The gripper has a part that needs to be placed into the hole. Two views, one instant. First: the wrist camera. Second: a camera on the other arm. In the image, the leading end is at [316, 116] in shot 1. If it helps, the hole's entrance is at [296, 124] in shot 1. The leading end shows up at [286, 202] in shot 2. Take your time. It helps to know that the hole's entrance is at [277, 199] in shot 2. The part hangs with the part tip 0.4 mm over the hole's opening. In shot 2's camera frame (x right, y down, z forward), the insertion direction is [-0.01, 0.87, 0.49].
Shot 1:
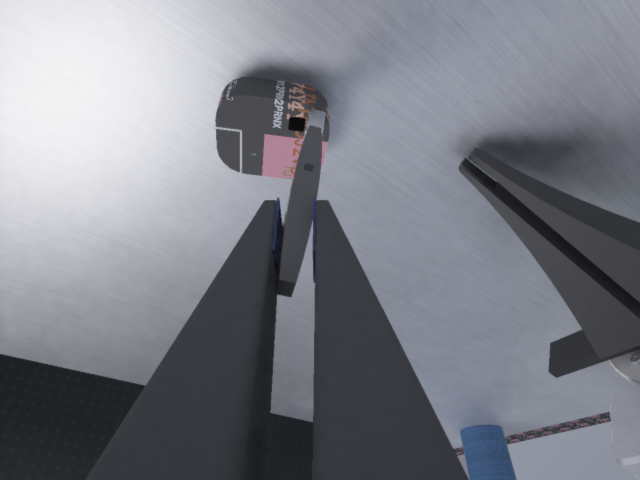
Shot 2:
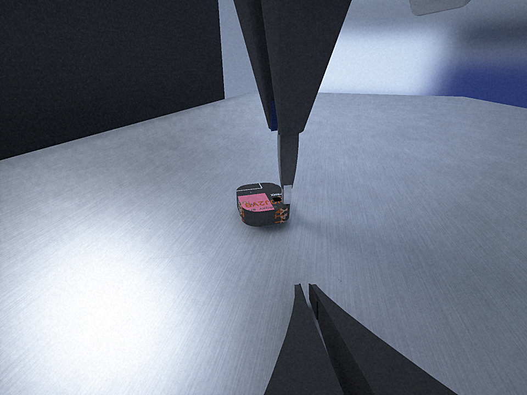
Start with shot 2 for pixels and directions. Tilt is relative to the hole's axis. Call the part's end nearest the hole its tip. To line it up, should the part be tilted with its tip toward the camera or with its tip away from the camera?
Tilt it 5° with its tip away from the camera.

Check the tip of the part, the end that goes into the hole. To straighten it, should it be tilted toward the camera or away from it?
Away from it

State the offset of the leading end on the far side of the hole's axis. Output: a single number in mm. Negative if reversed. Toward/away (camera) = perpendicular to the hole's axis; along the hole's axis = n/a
-4.5

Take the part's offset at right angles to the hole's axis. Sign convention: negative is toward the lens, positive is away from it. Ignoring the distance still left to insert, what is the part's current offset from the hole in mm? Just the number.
-4.5

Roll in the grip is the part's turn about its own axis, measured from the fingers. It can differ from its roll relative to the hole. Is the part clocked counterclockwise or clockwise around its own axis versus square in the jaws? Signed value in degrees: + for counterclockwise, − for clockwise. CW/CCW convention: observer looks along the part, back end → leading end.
-13

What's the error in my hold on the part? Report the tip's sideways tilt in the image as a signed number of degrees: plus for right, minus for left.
2°

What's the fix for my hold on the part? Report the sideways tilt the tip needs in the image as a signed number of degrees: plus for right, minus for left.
-2°
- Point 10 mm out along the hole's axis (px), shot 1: [296, 140]
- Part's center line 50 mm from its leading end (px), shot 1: [298, 217]
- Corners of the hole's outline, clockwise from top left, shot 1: [289, 115], [306, 118], [304, 132], [287, 130]
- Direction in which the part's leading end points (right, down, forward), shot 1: [0.09, -0.75, 0.65]
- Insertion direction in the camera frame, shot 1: [-0.01, -0.77, 0.64]
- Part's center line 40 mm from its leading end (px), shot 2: [287, 144]
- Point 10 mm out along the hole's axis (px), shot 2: [277, 186]
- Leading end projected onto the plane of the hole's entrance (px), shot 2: [286, 203]
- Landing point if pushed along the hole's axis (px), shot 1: [316, 116]
